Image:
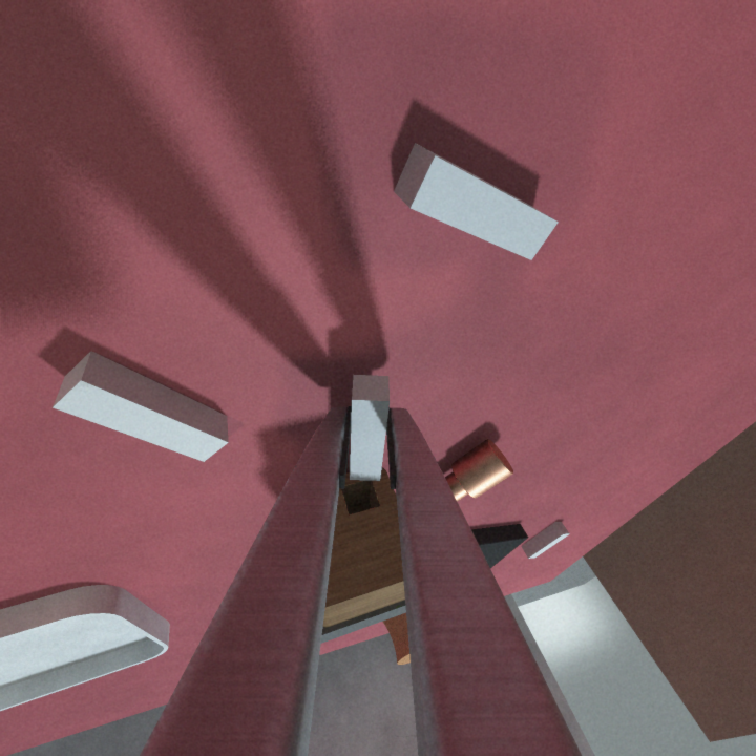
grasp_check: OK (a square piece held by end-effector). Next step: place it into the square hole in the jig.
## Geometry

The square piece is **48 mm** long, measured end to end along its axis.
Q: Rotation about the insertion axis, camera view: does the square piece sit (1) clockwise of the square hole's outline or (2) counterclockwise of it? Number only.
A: 1
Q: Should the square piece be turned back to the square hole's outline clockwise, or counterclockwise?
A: counterclockwise
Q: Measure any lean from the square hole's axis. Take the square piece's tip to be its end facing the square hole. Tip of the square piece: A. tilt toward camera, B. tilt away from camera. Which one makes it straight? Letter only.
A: B
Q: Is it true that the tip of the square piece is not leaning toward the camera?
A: No
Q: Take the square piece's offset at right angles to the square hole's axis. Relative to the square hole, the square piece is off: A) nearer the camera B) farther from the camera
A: B
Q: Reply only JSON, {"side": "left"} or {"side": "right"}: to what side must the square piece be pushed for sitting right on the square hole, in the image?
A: {"side": "left"}
